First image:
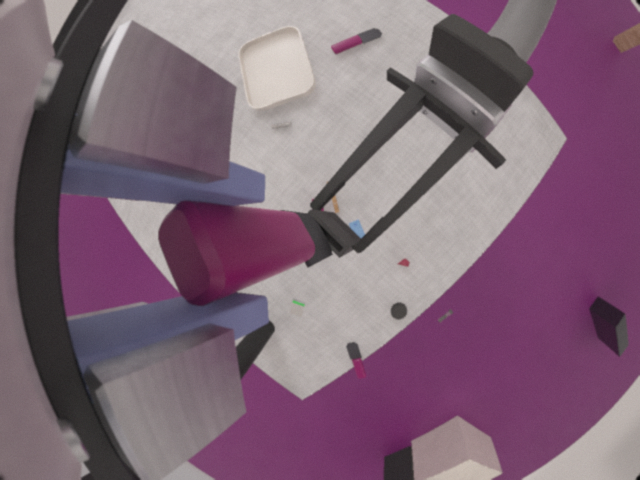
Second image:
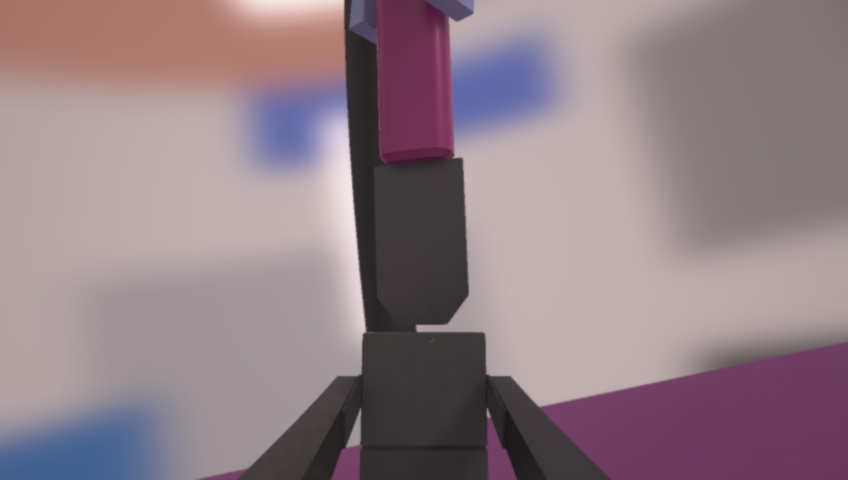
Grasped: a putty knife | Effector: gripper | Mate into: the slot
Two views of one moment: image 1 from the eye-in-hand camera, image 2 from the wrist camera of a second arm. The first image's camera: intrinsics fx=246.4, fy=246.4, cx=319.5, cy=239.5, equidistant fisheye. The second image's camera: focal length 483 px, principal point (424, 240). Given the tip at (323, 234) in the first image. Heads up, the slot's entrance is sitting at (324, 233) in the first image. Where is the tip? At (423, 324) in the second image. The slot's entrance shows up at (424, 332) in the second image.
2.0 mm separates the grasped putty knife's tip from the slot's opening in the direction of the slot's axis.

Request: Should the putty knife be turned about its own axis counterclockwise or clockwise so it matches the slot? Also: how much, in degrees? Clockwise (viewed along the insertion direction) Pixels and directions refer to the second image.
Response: Counterclockwise, 16 deg

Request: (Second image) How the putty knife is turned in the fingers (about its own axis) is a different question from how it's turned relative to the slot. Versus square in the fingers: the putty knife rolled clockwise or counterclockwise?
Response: Counterclockwise

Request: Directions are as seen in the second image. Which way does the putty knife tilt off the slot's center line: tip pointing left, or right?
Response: Right

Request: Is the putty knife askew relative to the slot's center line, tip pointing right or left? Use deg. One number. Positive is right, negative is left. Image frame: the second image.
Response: 2

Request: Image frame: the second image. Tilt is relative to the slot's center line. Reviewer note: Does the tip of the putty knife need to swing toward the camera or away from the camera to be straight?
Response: The tip needs to swing 3° toward the camera.
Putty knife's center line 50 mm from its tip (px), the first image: (290, 239)
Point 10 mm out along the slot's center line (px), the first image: (319, 234)
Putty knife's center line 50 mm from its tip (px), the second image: (417, 151)
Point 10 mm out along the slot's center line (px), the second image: (424, 296)
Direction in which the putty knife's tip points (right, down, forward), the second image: [0.03, 0.99, -0.11]
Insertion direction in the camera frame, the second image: [0.00, 0.99, -0.16]
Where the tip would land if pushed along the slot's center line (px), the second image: (423, 332)
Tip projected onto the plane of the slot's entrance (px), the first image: (324, 234)
